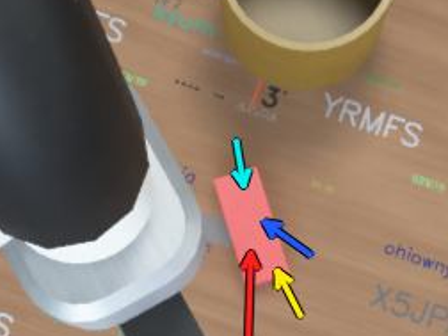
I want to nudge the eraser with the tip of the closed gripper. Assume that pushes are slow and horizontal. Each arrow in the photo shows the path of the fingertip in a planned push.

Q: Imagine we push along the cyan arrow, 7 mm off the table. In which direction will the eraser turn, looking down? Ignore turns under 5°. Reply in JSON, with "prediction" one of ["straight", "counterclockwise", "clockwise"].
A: {"prediction": "straight"}
